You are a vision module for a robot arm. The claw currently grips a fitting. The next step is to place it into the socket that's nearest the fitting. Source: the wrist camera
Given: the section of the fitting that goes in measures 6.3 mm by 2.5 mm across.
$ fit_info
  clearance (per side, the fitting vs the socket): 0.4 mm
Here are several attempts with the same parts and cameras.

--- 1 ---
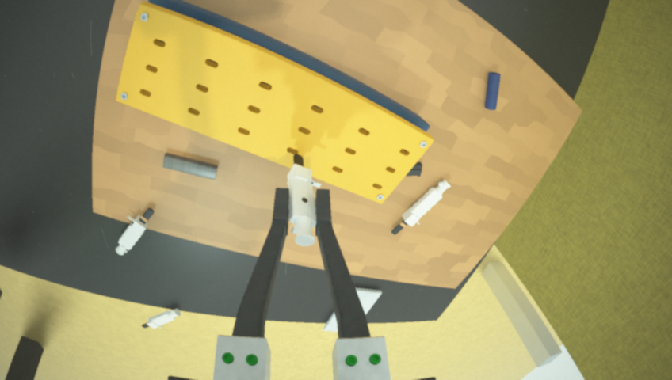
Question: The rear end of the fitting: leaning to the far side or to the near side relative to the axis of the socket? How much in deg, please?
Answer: 1 degree to the far side
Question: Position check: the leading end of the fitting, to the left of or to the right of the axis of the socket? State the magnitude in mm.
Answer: 3.3 mm right
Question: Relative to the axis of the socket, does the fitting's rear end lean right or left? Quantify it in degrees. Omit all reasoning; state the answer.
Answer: 2 degrees right
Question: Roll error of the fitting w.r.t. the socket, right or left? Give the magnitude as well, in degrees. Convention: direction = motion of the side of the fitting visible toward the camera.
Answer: 0 degrees

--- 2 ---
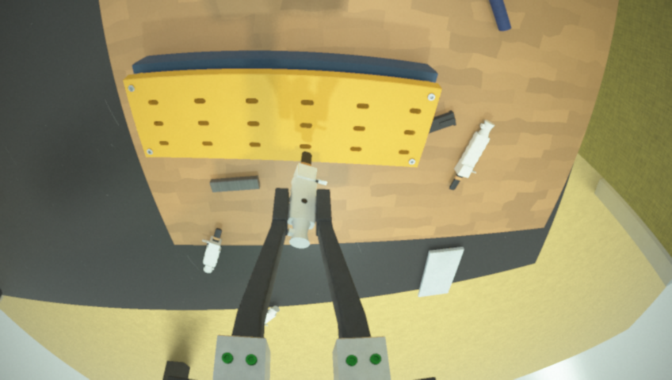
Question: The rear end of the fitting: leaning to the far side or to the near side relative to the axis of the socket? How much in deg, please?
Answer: 0 degrees
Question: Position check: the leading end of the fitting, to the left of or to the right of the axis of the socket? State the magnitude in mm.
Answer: 1.2 mm right
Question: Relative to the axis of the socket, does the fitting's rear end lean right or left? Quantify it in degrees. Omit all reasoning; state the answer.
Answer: 1 degree left

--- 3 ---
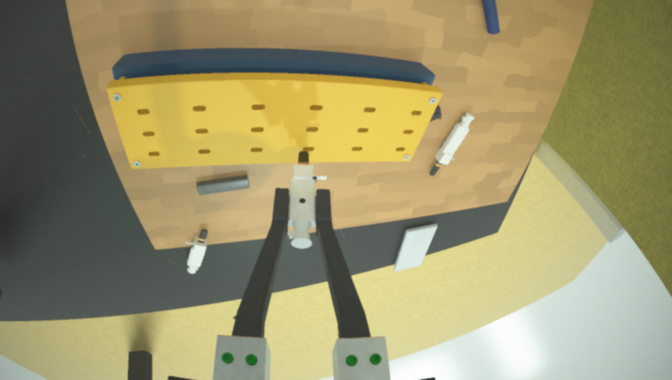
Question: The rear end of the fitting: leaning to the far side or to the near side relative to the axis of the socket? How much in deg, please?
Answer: 7 degrees to the near side
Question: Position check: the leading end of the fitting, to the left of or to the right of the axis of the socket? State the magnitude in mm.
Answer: 3.1 mm left
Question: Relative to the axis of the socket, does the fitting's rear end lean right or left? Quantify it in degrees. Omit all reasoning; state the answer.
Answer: 8 degrees left

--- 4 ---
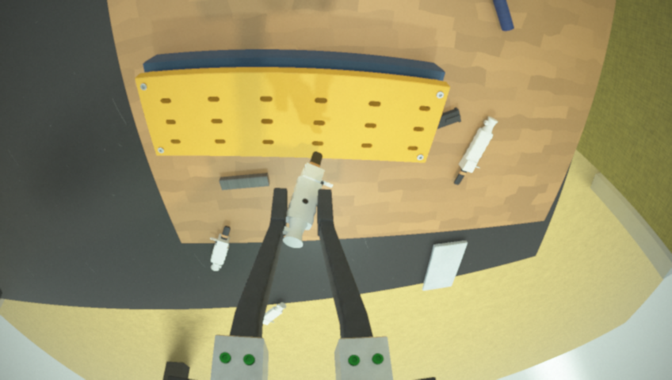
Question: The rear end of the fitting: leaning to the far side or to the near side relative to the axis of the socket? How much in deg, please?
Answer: 1 degree to the near side
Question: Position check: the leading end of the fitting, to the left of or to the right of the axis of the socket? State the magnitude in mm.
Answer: 0.1 mm right
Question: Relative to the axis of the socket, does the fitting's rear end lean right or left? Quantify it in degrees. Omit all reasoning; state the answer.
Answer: 11 degrees left

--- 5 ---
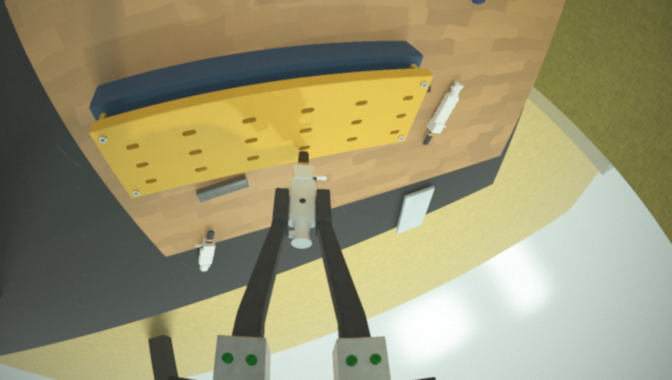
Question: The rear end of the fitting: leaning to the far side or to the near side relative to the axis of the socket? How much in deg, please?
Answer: 17 degrees to the near side
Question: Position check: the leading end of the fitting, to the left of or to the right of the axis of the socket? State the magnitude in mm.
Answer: 1.2 mm left
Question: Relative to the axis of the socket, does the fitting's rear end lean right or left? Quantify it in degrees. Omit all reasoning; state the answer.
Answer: 14 degrees left

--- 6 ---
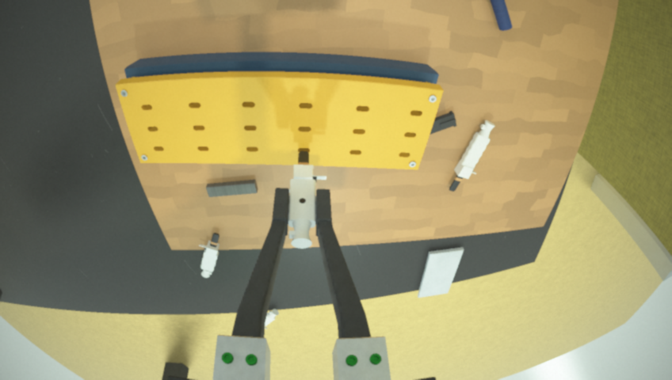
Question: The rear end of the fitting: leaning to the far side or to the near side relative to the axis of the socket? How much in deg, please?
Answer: 0 degrees
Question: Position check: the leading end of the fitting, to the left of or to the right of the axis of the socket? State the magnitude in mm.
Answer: 0.0 mm
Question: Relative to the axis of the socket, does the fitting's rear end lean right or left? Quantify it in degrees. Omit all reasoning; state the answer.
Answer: 0 degrees

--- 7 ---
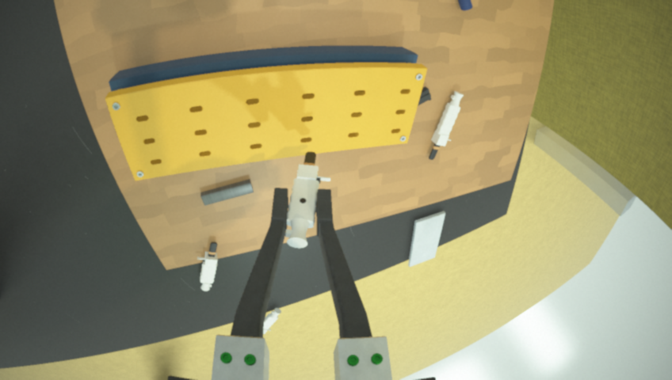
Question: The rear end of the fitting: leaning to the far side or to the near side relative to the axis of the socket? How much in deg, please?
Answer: 7 degrees to the near side
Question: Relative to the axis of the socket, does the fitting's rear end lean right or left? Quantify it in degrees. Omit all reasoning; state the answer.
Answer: 19 degrees left

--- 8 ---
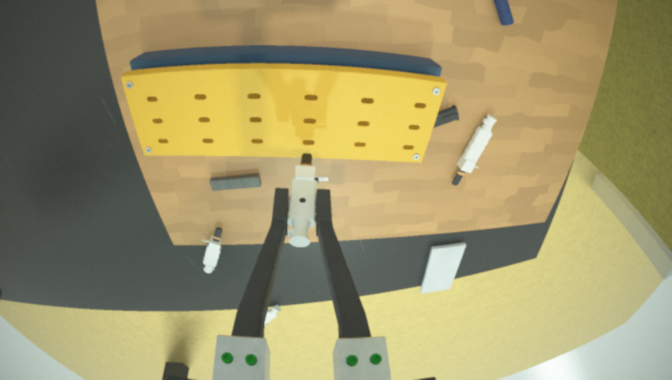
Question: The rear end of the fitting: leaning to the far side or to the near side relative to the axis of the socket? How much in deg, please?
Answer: 2 degrees to the near side
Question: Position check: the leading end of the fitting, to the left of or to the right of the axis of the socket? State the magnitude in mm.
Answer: 0.8 mm left
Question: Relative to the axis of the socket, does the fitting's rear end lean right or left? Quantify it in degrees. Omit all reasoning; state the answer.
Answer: 2 degrees left
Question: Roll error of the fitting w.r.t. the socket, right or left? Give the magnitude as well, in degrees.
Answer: 0 degrees
